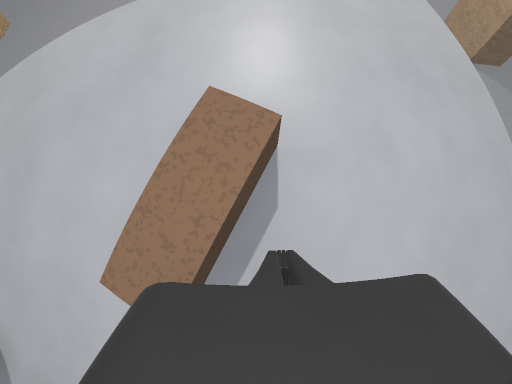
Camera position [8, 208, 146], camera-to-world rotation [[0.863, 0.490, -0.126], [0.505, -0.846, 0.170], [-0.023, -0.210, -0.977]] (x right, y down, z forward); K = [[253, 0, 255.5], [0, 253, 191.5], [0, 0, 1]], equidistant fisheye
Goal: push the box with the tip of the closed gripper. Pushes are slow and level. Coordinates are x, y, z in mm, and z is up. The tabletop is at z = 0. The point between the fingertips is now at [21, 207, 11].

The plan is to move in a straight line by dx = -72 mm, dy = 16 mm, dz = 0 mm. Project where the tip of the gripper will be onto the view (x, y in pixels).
[184, 168]

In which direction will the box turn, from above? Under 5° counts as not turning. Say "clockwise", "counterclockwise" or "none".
counterclockwise

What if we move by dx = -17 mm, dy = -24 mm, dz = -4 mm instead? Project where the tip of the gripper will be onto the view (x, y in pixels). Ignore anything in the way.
[231, 280]
